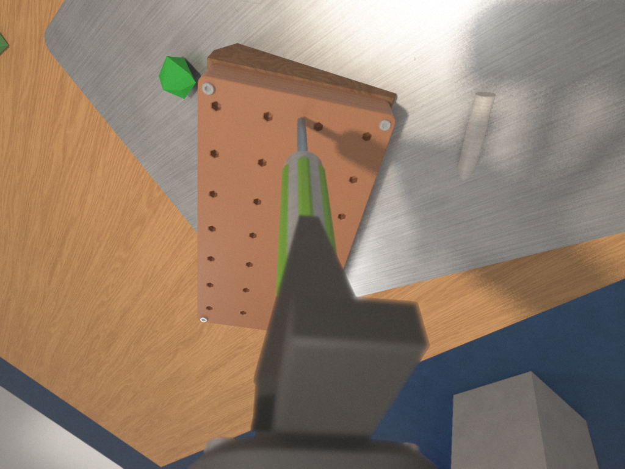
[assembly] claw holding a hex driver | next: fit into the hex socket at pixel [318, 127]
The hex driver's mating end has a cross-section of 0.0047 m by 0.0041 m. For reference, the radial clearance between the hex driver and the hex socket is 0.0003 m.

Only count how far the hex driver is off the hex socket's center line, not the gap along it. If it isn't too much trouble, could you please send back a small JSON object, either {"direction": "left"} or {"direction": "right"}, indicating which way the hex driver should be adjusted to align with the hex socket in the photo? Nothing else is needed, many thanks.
{"direction": "right"}
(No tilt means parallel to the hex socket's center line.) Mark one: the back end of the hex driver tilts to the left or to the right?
right
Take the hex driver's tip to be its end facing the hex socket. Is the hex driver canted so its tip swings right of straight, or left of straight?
Left
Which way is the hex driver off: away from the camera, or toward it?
toward
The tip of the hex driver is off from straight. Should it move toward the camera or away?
toward
